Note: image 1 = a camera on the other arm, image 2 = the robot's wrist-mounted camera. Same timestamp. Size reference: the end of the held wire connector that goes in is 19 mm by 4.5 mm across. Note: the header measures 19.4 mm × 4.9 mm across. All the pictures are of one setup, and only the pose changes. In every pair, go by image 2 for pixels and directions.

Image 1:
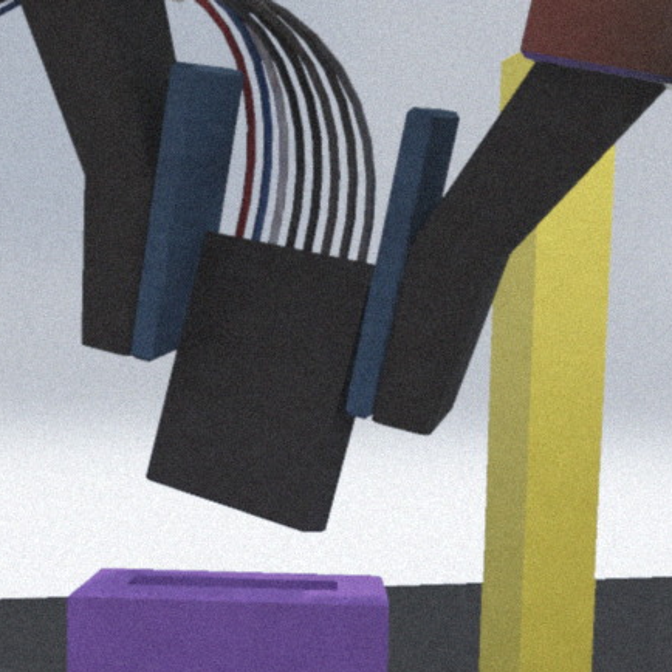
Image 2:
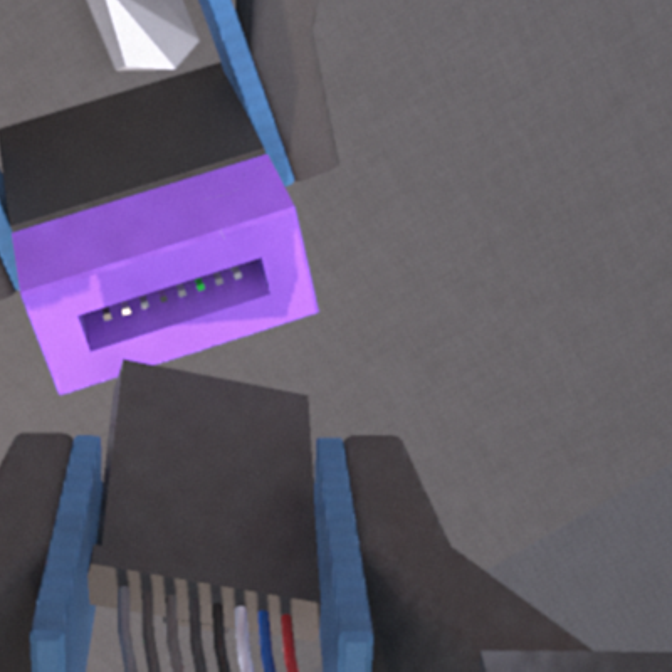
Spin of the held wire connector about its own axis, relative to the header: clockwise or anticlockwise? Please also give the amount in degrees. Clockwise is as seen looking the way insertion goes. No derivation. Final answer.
26.8° clockwise
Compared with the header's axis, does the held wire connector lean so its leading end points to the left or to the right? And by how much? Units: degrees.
13.3° right
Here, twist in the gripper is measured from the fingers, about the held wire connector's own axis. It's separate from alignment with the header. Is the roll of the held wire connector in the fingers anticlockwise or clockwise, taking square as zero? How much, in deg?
14.2° clockwise
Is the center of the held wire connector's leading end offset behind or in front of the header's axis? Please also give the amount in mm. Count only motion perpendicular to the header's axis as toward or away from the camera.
7 mm behind
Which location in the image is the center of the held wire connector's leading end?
(211, 391)
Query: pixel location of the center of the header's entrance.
(175, 304)
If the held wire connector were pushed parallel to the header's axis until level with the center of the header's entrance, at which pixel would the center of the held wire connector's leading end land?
(198, 352)
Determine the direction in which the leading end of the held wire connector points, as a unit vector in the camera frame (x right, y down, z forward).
[-0.01, -0.55, 0.84]

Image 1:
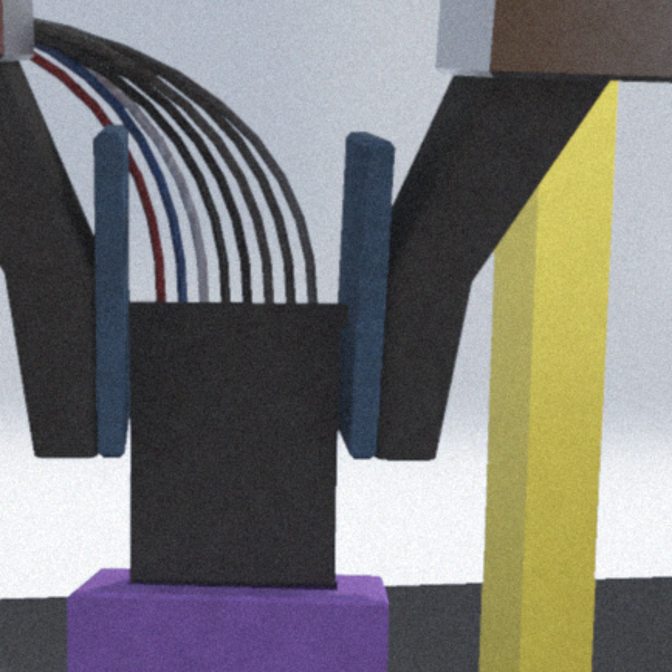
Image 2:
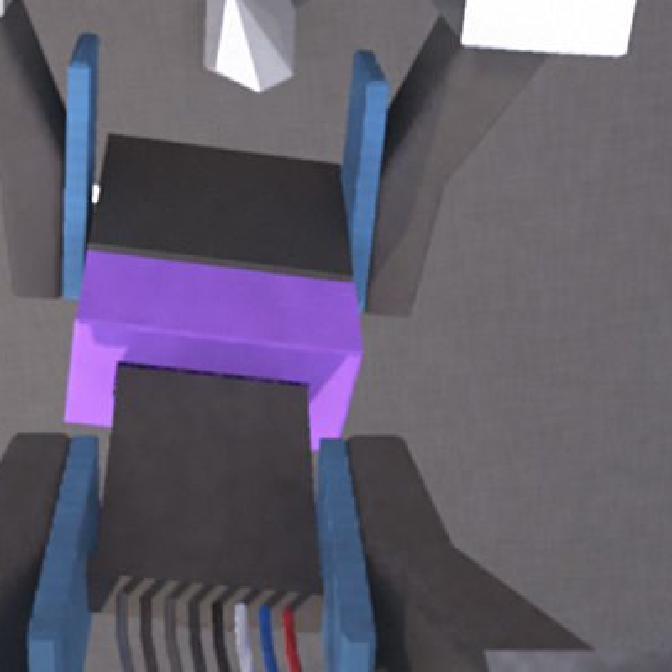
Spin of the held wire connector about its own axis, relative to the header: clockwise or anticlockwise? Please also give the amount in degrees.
0.0°
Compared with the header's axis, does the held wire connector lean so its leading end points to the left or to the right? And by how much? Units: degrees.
0.4° left
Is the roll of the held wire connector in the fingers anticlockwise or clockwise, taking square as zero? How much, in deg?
7.9° clockwise
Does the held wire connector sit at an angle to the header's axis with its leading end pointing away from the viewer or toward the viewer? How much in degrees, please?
0.2° toward
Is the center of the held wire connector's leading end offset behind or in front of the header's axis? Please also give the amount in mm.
0 mm
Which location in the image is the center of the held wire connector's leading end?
(210, 391)
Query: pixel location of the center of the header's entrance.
(210, 389)
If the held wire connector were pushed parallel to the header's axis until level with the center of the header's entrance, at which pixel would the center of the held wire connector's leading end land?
(210, 389)
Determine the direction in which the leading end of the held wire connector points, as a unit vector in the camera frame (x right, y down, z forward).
[-0.01, -0.55, 0.84]

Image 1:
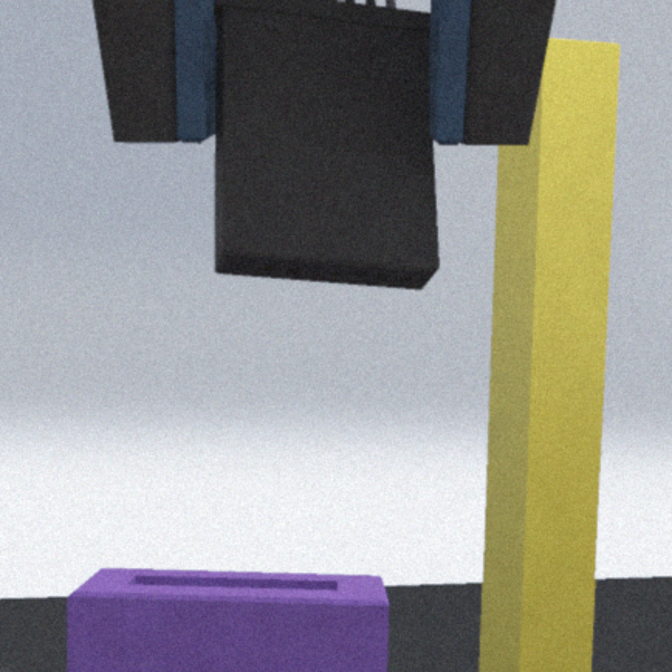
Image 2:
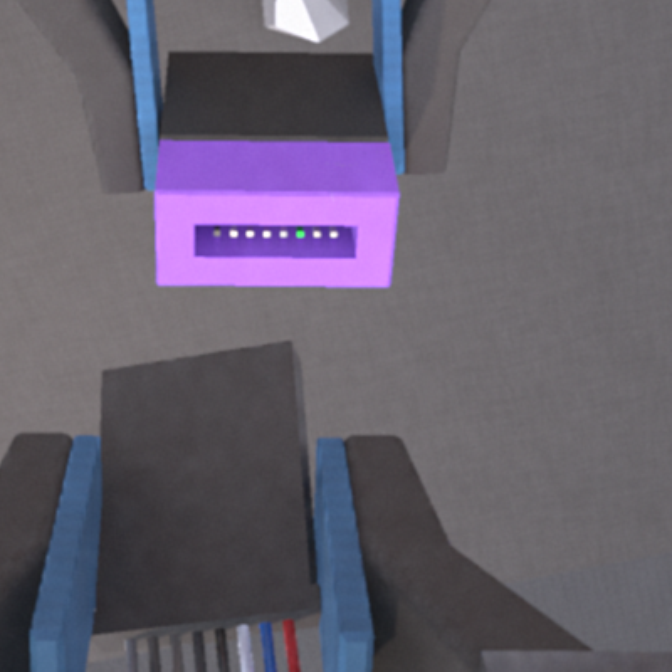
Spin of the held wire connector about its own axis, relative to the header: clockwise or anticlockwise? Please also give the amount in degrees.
15.0° anticlockwise
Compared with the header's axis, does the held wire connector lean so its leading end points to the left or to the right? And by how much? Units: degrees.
2.2° left
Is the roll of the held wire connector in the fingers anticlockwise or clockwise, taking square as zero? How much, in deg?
14.6° anticlockwise
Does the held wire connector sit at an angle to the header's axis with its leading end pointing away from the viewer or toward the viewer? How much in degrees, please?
19.8° toward
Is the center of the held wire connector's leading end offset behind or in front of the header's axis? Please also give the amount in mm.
6 mm in front
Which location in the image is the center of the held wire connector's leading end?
(201, 364)
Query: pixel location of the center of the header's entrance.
(275, 241)
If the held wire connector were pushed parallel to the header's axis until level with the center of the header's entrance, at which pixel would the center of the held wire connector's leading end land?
(207, 199)
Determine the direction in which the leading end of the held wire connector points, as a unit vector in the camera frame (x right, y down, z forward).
[-0.04, -0.80, 0.60]
